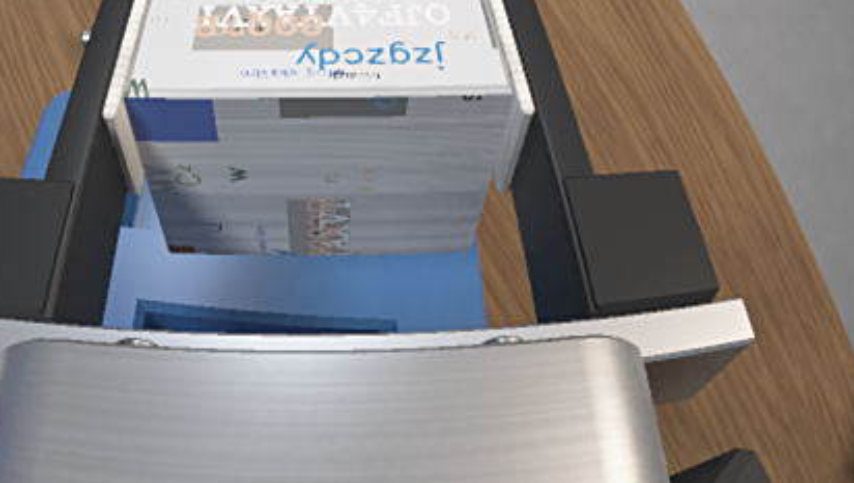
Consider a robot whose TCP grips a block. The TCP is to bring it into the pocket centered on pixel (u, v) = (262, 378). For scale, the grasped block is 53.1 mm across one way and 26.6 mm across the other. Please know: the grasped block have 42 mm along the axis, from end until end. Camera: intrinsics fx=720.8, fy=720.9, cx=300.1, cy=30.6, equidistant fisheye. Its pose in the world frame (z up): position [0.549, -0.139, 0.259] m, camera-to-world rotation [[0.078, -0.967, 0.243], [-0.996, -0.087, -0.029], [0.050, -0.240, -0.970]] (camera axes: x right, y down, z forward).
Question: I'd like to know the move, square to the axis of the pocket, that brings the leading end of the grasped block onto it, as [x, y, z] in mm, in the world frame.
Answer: [-18.6, 7.5, 12.6]

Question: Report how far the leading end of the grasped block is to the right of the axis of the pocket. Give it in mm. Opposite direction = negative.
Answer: 5.3

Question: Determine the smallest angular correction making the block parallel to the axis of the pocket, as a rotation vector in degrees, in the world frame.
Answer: [5, -1, -3]

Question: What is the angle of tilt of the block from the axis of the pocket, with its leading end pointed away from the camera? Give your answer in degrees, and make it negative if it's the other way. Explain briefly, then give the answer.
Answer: If it were straight, the block would be seen about 35° from end-on
It's seen about 36° from end-on
Its tail end leans 36 - 35 = 1° further from the camera, so its leading end points nearer to the camera
Answer: -1

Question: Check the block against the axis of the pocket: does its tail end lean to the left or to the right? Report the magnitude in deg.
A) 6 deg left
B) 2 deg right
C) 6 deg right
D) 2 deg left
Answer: A

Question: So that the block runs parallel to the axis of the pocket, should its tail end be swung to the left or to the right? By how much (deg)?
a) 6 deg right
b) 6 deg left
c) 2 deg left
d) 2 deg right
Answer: a

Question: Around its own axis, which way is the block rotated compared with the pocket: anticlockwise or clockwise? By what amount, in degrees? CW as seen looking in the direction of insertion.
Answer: Anticlockwise, 1 deg

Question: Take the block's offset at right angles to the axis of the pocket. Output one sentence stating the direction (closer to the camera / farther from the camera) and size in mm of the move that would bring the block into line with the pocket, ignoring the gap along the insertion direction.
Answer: Move it 23.0 mm closer to the camera.

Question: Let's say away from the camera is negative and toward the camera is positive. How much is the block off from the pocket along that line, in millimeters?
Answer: -23.0 mm

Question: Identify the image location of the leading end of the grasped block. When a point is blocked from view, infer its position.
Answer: [319, 197]

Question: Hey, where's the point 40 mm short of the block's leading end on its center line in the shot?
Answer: [317, 37]

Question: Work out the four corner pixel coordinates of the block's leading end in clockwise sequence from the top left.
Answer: [191, 146], [446, 144], [462, 249], [176, 251]

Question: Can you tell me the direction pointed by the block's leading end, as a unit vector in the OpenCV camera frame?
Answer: [0.02, 0.75, 0.66]

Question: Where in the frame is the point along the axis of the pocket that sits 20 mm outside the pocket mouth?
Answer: [267, 342]

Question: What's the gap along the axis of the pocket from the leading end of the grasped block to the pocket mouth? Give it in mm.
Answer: 38.1 mm

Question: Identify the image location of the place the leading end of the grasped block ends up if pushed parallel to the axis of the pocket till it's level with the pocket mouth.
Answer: [301, 290]

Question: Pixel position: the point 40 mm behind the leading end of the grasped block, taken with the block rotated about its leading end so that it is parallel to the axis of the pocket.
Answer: [347, 40]
